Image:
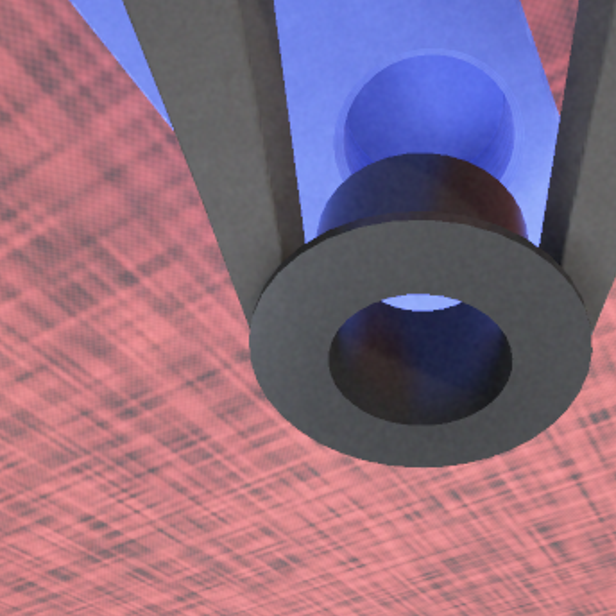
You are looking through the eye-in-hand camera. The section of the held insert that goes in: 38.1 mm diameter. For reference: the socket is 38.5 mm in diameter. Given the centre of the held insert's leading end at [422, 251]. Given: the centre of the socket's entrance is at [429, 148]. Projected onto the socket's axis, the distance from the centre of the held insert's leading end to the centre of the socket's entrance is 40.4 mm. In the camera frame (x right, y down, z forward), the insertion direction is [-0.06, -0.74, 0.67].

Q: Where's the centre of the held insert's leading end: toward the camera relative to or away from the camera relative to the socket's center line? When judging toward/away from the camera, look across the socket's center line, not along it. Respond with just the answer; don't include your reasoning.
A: Toward

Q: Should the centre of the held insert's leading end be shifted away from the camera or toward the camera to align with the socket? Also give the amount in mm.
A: Away, 2.0 mm

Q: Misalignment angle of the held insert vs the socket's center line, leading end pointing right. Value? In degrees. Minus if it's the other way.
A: 4

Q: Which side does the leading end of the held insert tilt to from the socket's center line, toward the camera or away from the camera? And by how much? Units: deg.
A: Away, 1°

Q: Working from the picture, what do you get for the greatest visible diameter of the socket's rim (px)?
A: 174 px

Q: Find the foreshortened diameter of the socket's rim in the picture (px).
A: 162 px

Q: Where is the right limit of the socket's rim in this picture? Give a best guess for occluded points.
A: [516, 136]

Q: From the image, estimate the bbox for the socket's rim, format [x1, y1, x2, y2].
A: [343, 59, 515, 222]

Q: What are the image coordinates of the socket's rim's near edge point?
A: [420, 59]

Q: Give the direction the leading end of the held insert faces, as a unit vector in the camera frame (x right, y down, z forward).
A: [0.01, -0.74, 0.67]

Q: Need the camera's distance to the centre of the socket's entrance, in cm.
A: 16.2 cm

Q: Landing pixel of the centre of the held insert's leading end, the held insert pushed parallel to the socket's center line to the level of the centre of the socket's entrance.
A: [411, 142]
